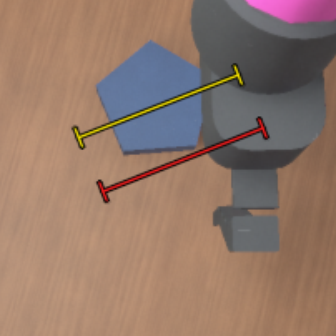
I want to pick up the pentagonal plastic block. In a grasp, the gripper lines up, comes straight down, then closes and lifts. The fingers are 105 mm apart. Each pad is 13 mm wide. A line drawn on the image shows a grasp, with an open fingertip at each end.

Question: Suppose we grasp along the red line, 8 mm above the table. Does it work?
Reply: No
